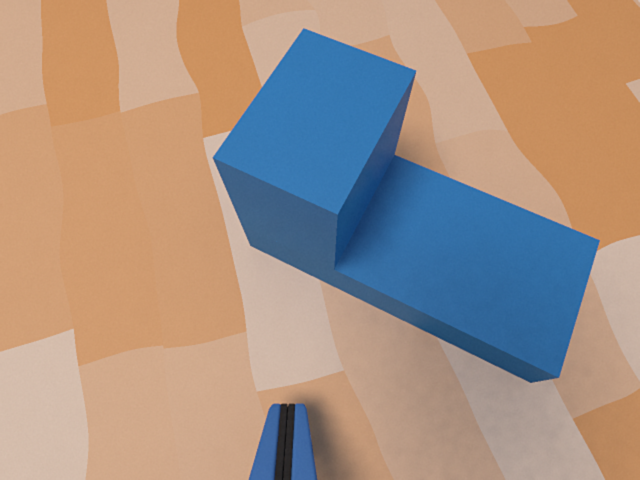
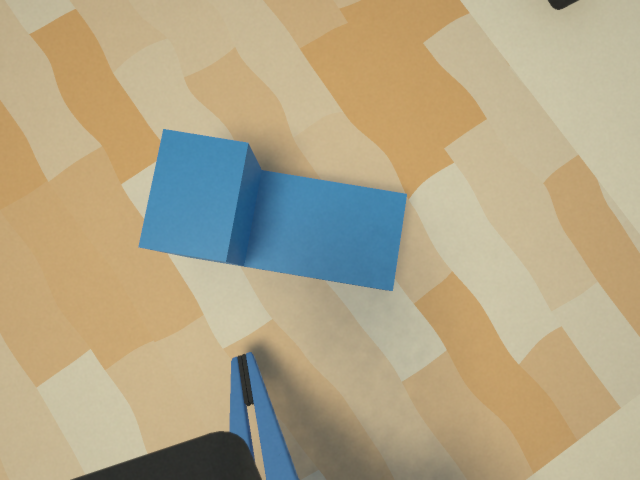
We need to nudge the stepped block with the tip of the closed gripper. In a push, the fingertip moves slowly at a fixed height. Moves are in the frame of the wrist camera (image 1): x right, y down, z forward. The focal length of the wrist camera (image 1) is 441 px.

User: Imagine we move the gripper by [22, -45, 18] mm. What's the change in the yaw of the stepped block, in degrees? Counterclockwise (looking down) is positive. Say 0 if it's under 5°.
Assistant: 0
